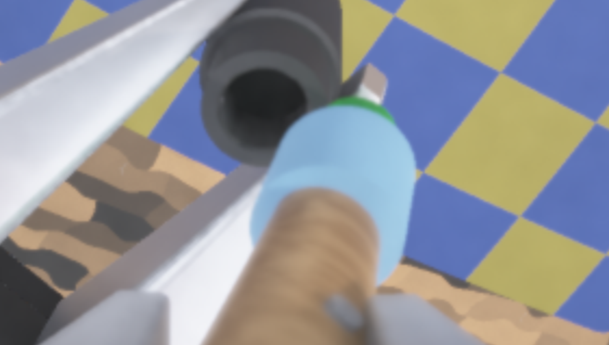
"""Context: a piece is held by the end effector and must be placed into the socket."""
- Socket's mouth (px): (264,110)
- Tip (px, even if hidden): (356,132)
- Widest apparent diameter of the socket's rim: 89 px
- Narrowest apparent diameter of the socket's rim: 80 px
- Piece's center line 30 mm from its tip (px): (313,276)
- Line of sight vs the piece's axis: 25°
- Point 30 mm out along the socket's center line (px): (240,241)
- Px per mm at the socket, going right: 9.0
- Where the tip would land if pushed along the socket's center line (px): (356,113)

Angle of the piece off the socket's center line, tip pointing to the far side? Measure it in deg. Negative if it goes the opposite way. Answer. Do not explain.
-1

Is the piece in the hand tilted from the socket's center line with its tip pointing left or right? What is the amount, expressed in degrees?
Right, 7°

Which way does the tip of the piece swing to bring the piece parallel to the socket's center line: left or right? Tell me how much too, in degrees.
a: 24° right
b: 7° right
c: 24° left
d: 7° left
d
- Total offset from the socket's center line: 0.0102 m
